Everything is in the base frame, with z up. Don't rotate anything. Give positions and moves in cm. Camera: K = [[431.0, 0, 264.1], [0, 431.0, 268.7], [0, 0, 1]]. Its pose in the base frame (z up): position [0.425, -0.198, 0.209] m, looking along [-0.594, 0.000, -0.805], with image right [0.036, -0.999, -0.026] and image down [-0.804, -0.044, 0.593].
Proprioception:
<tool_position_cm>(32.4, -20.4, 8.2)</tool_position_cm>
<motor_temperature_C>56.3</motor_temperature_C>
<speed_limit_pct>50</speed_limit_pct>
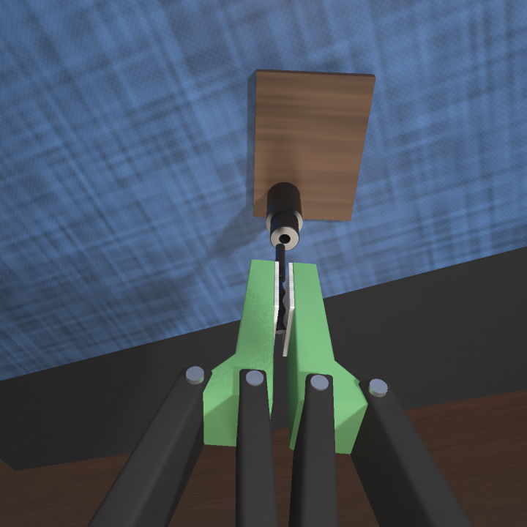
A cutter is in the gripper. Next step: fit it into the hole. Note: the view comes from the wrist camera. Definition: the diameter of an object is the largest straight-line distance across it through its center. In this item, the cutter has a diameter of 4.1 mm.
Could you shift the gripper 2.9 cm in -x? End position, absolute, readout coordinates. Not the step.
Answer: (29.5, -20.4, 8.2)
